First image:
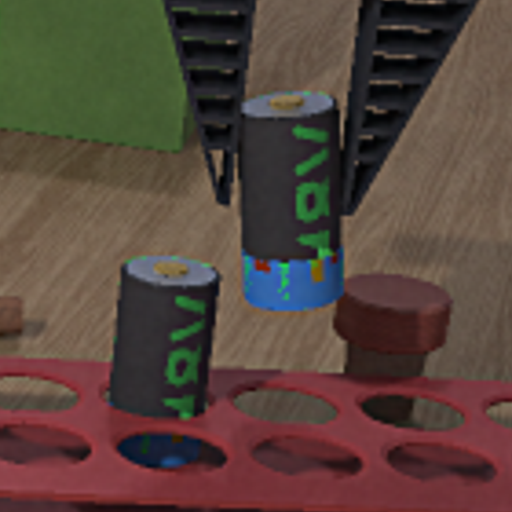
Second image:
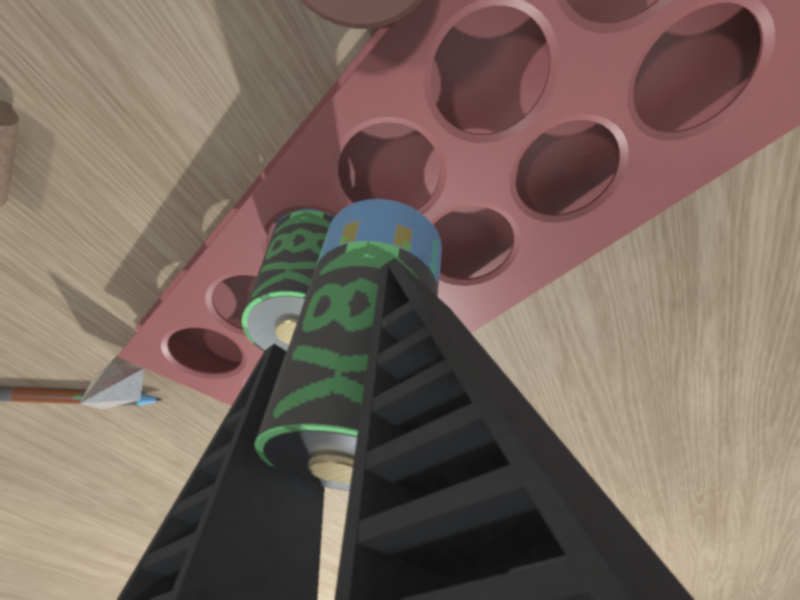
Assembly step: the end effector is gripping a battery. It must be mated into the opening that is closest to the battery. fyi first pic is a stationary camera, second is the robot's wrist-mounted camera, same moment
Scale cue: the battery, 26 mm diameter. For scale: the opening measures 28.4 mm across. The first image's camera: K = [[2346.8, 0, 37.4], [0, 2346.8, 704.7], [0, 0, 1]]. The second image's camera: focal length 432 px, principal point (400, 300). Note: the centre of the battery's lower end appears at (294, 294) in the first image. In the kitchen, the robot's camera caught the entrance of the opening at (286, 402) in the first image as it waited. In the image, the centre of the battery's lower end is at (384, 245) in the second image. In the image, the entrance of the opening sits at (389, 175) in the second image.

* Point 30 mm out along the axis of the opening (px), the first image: (301, 295)
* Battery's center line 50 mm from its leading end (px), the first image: (286, 104)
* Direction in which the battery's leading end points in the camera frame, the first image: [0.09, 0.87, 0.48]
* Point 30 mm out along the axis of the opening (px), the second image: (388, 237)
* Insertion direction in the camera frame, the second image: [-0.01, -0.68, 0.74]
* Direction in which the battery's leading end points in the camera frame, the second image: [0.11, -0.75, 0.65]
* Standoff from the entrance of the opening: 30.3 mm
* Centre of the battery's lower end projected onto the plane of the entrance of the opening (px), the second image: (385, 182)
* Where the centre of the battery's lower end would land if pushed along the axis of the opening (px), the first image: (278, 403)
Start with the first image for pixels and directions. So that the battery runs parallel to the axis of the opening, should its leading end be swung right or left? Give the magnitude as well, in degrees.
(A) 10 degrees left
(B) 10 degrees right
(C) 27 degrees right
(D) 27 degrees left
A
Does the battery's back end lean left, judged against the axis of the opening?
Yes
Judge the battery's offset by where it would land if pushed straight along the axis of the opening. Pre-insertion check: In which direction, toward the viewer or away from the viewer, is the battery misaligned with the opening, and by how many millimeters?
Toward the viewer, 1.1 mm
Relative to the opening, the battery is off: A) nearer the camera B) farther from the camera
A
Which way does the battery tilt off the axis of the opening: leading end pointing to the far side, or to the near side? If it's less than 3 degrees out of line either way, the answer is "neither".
neither
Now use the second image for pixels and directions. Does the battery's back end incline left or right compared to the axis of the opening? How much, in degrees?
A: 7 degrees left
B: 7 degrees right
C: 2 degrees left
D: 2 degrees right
A
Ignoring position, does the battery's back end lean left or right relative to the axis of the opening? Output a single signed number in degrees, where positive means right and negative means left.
-7
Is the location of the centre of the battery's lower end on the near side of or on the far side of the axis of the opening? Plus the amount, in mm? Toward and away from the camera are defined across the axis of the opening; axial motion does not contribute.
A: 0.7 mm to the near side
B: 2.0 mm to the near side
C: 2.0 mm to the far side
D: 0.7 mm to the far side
C
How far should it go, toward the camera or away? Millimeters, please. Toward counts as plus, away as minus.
+2.0 mm
